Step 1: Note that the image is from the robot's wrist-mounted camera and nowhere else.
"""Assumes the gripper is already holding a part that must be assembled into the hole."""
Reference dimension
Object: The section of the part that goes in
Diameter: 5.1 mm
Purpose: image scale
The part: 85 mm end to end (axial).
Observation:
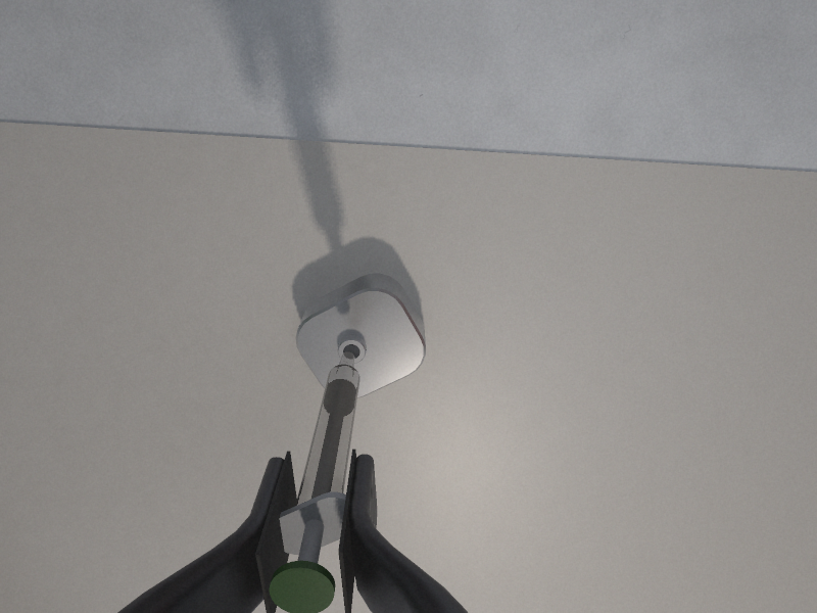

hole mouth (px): (351, 351)
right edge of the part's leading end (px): (354, 358)
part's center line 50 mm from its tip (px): (327, 460)
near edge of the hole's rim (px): (353, 344)
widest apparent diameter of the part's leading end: 13 px
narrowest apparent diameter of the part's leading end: 12 px
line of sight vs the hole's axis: 28 deg
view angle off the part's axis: 28 deg
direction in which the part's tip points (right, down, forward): [0.00, -0.38, 0.92]
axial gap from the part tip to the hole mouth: 9.6 mm
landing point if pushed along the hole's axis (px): (350, 343)

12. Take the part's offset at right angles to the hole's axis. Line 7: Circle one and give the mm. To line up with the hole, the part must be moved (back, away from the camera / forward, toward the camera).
Back, away from the camera, 2.9 mm

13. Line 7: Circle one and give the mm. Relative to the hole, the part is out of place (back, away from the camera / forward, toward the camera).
Forward, toward the camera, 2.9 mm
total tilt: 0 deg
